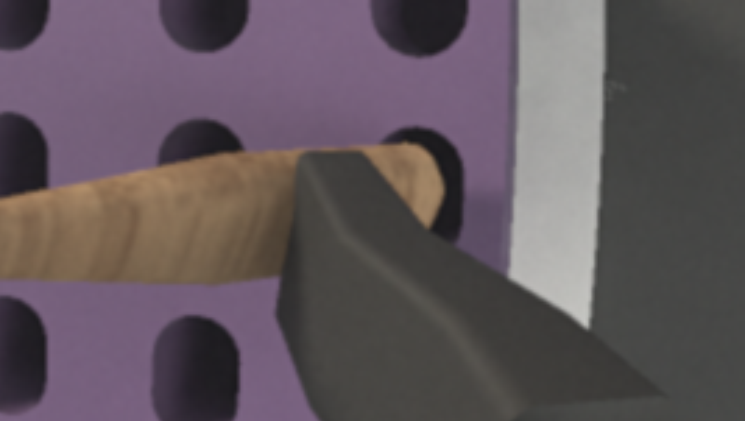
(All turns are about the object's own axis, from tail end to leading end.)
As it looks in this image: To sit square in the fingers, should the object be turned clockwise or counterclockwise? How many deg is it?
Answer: Counterclockwise, 27°
